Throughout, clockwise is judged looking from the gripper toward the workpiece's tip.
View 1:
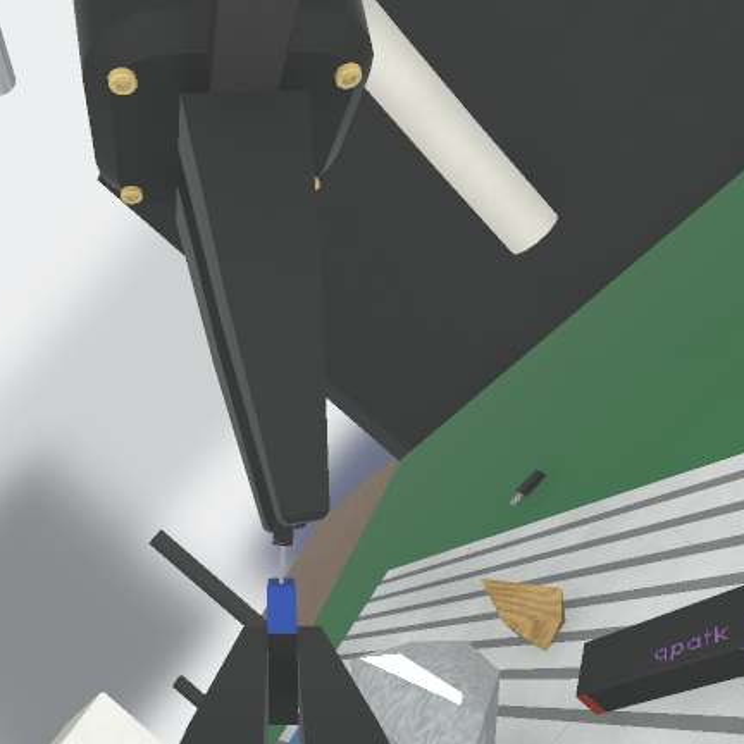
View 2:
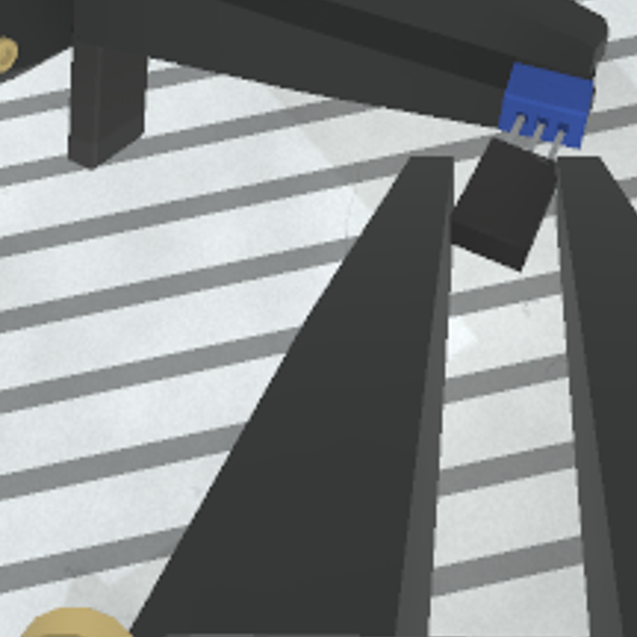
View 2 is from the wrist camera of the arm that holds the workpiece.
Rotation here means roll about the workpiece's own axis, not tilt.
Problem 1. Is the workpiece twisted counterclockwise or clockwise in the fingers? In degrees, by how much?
clockwise, 14 deg
